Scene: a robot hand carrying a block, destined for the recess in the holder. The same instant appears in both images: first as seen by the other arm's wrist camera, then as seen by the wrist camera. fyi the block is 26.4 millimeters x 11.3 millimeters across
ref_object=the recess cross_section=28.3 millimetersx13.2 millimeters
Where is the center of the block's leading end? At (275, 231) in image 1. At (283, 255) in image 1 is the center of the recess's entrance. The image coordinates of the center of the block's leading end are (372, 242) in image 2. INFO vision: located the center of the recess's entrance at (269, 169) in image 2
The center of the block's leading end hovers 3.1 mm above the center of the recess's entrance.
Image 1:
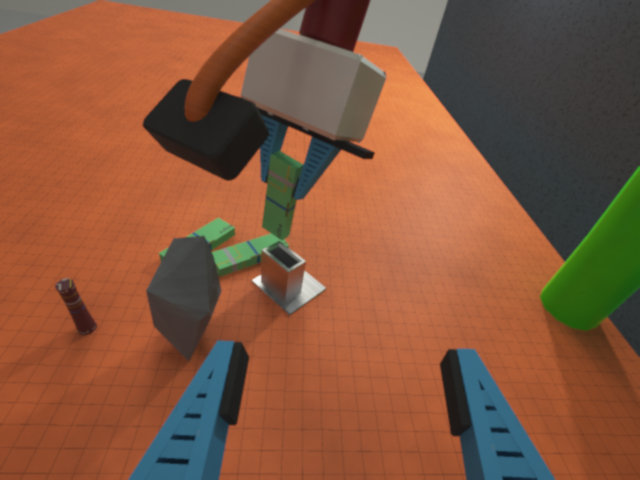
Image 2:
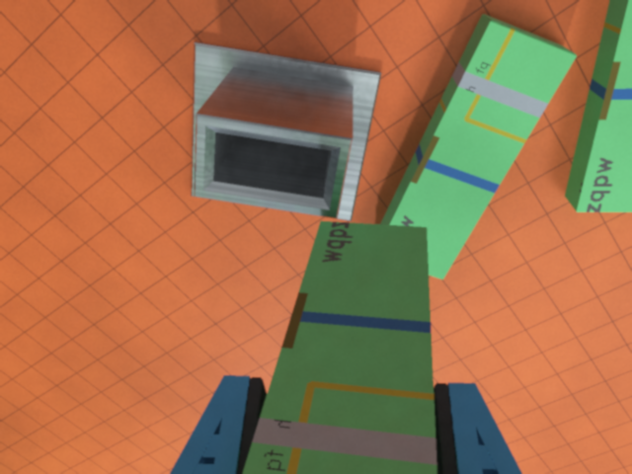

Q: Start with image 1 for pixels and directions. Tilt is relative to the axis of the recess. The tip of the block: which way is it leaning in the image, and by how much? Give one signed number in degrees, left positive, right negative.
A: 4°
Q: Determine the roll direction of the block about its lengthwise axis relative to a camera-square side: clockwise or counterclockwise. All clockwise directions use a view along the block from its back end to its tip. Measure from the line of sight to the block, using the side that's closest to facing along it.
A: Clockwise
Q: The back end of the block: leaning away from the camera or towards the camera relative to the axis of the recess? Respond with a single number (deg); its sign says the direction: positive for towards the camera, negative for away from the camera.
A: 4
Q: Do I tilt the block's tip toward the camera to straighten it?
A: Yes.
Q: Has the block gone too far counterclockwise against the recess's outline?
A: Yes
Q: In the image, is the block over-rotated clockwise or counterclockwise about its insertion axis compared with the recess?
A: counterclockwise
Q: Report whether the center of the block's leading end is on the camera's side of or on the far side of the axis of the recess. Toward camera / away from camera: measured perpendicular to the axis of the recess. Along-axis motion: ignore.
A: Far side
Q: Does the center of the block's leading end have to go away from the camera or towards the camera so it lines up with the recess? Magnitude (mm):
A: Towards, 30 mm
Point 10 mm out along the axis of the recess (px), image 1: (284, 247)
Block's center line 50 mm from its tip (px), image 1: (282, 190)
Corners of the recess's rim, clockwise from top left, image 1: (268, 250), (279, 244), (299, 260), (288, 267)
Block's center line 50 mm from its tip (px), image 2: (353, 389)
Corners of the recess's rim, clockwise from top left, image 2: (213, 135), (331, 153), (322, 202), (211, 184)
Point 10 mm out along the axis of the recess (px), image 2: (263, 187)
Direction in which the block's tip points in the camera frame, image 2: [0.16, -0.51, 0.85]
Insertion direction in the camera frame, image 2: [0.06, -0.52, 0.85]
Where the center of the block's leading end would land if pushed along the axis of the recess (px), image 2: (371, 236)
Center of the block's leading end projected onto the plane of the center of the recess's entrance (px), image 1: (275, 233)
